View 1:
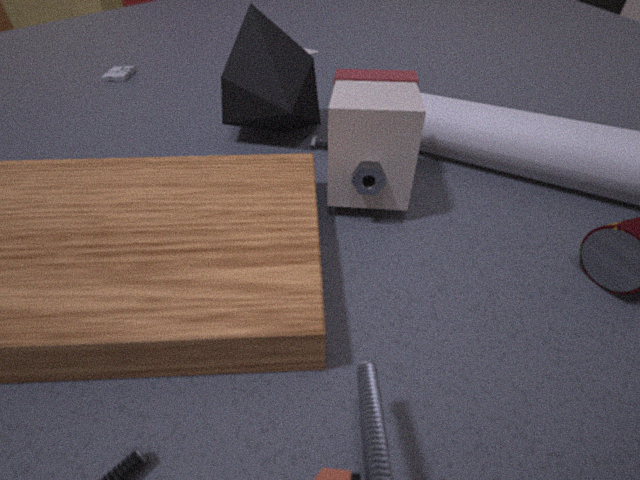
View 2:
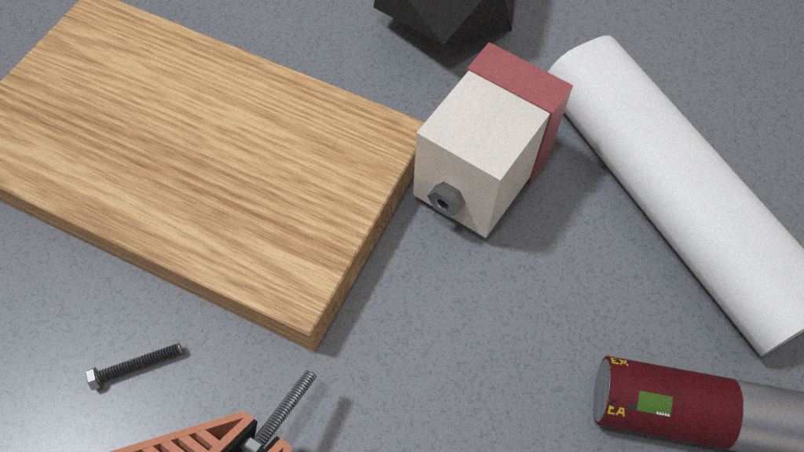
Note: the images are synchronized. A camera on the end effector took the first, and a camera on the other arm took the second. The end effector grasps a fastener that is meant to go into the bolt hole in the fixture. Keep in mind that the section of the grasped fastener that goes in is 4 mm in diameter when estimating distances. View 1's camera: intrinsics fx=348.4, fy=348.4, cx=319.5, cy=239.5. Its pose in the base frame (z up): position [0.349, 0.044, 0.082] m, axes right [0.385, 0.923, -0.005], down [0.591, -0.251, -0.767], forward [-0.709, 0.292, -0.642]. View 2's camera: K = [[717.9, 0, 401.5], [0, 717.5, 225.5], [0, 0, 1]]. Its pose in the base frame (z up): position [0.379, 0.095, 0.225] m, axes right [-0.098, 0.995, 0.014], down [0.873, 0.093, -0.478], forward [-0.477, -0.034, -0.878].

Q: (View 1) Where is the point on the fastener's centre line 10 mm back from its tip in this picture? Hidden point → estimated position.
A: (371, 413)
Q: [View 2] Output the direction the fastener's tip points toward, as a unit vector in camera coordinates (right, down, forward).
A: [0.49, -0.61, 0.63]
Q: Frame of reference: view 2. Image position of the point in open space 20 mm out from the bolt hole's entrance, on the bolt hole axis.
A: (408, 249)
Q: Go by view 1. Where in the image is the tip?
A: (366, 368)
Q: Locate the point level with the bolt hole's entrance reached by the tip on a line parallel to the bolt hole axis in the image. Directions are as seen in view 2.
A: (442, 204)
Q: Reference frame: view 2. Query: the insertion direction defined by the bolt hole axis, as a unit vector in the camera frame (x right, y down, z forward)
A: [0.57, -0.72, 0.40]
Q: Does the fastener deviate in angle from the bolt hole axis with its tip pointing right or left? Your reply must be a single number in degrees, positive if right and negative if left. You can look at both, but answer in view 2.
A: 0
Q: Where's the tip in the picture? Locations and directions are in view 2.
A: (311, 373)
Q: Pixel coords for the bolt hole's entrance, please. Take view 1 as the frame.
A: (368, 182)
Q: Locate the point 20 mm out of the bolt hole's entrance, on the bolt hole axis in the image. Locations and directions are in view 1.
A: (368, 216)
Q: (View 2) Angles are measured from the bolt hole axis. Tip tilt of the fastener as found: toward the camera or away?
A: As found, the tip is tilted 15° away from the camera.
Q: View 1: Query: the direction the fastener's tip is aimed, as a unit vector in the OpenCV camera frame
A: [0.04, -0.42, 0.91]
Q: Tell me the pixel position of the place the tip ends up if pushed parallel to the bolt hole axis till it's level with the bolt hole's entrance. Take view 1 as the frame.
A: (368, 182)
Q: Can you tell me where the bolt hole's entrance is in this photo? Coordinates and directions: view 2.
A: (442, 204)
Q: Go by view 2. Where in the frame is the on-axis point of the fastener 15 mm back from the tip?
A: (281, 413)
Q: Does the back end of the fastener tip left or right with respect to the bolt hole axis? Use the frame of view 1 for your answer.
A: right
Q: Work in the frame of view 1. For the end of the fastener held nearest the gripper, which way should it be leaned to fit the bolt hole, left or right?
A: left
